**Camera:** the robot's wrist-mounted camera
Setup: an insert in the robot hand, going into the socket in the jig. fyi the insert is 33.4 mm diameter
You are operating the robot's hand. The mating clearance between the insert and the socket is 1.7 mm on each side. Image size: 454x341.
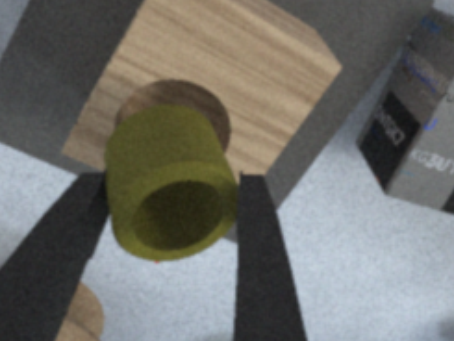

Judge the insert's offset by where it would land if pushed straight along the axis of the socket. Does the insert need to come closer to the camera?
Yes.
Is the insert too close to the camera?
No.
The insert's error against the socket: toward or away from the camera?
Away
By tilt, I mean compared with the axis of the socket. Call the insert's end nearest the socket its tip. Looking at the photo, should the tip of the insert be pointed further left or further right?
It should be pointed further right.
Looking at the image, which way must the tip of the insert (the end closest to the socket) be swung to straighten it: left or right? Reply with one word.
right
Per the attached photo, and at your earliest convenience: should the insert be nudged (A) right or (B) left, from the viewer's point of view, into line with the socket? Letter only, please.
A
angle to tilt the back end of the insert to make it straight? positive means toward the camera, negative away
+5°
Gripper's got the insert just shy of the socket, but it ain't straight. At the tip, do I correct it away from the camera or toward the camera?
Away
